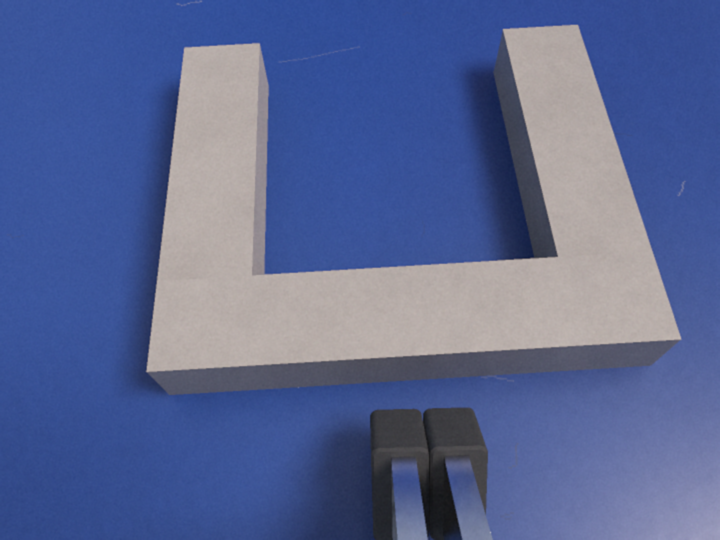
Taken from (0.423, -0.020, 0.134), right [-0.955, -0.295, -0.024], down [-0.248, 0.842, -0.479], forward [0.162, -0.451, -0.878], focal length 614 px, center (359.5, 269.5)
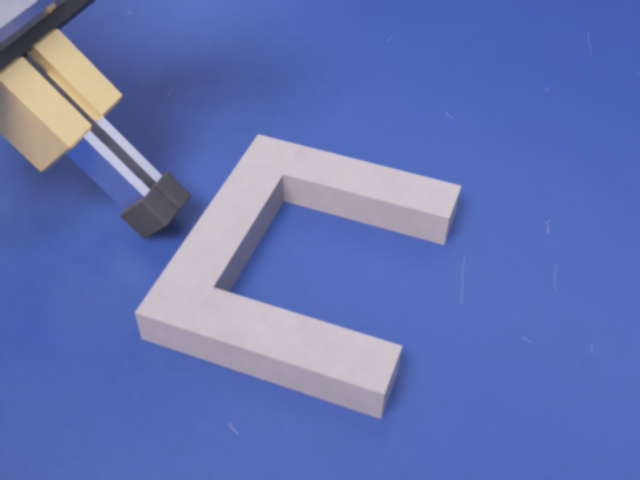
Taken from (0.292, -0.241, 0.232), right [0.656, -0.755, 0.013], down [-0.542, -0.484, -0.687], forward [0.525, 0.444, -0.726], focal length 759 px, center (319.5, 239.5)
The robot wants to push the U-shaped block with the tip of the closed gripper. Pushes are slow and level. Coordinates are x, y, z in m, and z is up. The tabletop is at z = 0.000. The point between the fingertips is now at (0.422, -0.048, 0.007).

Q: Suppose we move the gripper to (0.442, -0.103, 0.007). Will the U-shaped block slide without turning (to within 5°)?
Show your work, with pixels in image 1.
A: The push goes from (422, 451) to (396, 211).
In image 1, it goes mostly up.
The center of mass is at (397, 223).
The push's line passes through the center of mass.
Pushing up, through the center of mass, slides it with almost no turn.
Answer: Yes

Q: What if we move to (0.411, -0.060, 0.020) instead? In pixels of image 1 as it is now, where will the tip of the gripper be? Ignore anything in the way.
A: (496, 390)

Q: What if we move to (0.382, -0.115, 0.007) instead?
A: (651, 229)

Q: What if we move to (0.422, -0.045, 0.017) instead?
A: (421, 456)
